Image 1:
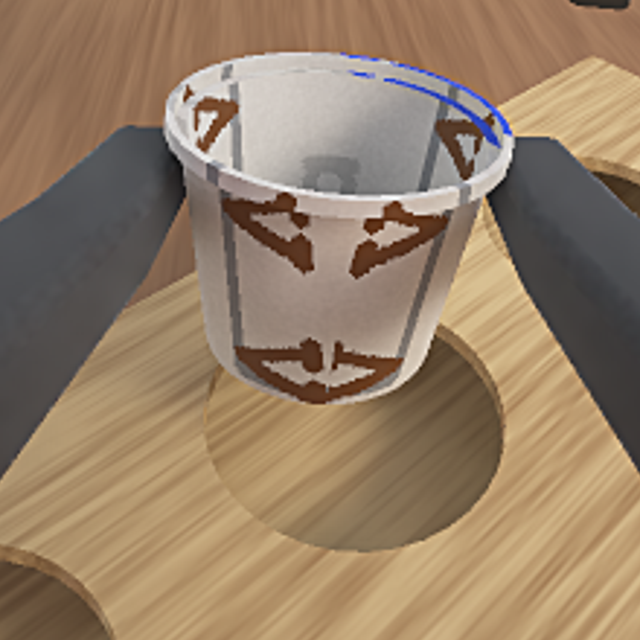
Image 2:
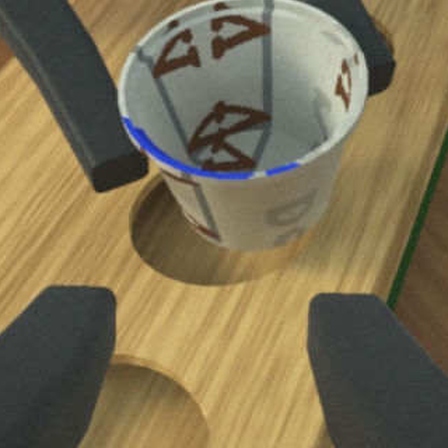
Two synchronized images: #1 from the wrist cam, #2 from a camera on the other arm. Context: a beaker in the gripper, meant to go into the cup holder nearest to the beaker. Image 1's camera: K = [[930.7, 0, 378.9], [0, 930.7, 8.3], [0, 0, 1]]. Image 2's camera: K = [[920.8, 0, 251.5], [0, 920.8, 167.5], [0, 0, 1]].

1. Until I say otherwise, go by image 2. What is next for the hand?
Swing the beaker's back end 9.6 deg away from the camera, pivoting on its leading end. Move the beaker 7 mm left and 3 mm away from the camera. Then guide it straight in.
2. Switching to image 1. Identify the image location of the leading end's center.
(318, 325)
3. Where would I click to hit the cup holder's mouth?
(355, 406)
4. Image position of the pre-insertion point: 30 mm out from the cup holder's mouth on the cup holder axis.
(372, 219)
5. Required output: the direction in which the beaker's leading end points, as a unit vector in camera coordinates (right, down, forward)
[-0.11, 0.95, 0.30]
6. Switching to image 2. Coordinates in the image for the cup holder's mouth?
(224, 211)
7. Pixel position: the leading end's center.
(255, 187)
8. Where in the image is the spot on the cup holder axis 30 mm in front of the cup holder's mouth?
(201, 90)
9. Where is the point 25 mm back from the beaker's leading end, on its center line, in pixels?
(244, 97)
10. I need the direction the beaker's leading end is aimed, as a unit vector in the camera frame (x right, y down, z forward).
[0.08, 0.61, 0.79]
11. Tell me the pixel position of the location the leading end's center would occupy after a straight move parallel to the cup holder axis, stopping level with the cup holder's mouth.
(259, 217)
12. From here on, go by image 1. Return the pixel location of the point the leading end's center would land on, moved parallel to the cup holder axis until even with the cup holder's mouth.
(315, 371)
